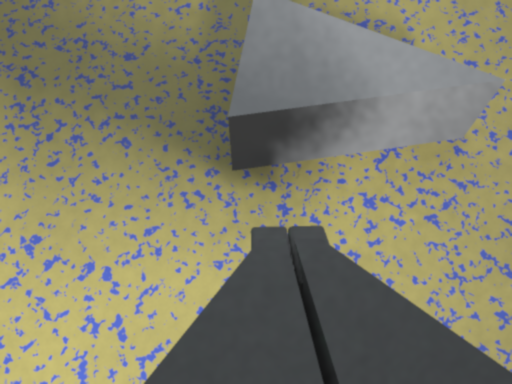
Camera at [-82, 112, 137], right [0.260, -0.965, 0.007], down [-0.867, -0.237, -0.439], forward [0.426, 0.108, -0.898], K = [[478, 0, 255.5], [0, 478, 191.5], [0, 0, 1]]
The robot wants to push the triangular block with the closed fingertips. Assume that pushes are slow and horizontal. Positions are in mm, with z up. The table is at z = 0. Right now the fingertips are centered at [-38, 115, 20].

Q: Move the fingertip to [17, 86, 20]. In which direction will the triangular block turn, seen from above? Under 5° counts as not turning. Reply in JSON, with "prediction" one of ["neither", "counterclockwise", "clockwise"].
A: {"prediction": "counterclockwise"}
